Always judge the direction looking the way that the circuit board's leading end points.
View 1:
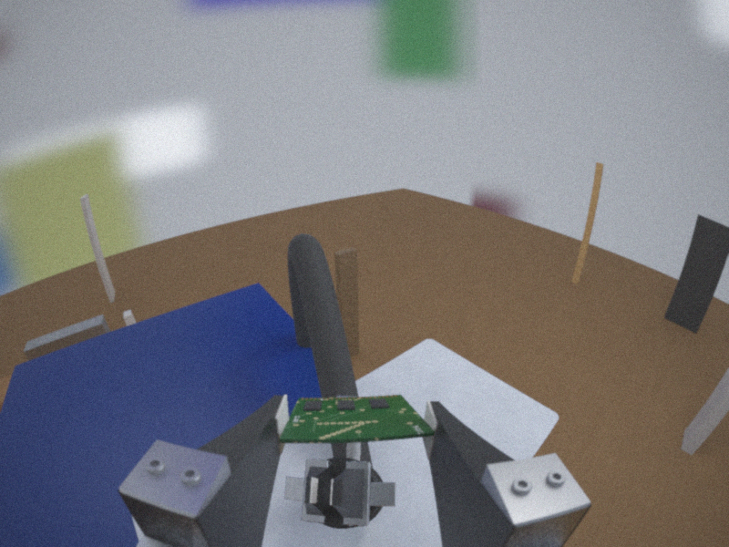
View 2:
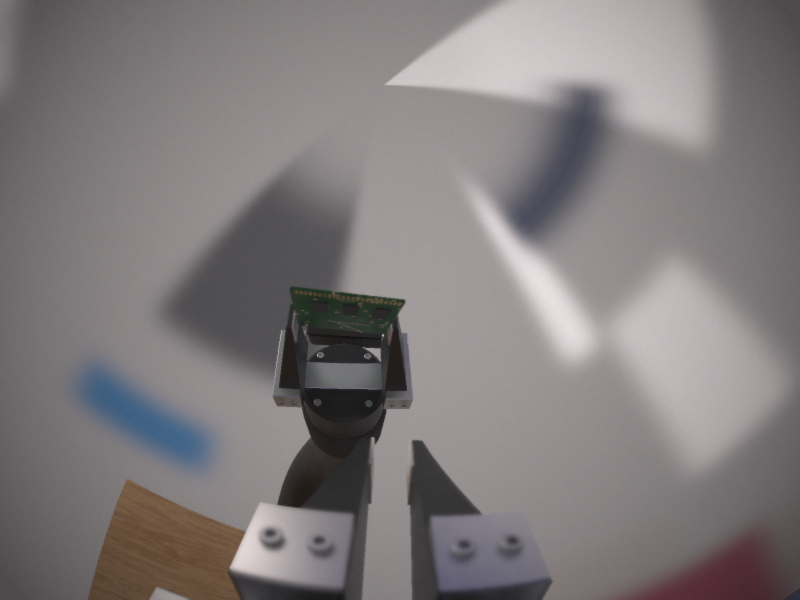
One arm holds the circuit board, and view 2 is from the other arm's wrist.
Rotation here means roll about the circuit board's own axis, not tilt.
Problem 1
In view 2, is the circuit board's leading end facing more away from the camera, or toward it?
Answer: Toward

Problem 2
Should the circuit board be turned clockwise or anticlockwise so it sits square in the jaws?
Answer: Clockwise
